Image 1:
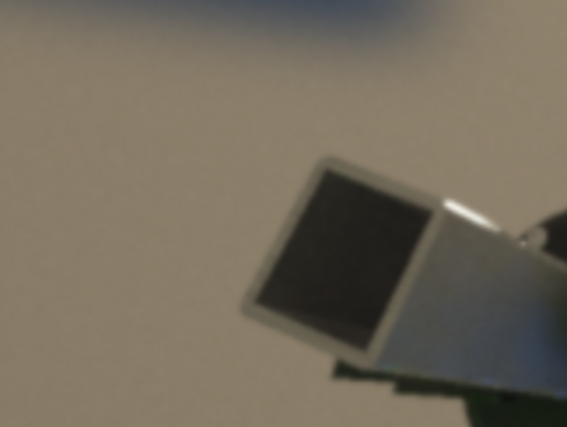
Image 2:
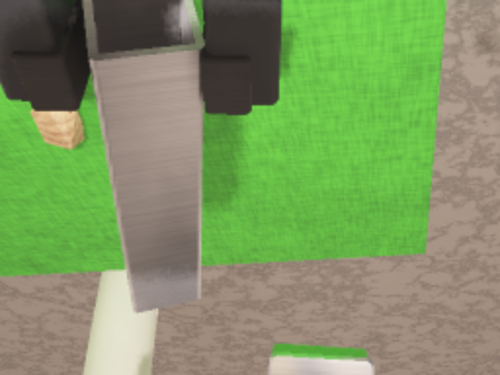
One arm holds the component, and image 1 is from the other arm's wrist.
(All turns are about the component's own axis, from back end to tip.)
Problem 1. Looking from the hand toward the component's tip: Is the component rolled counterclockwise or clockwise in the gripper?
counterclockwise

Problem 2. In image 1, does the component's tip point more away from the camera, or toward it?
toward
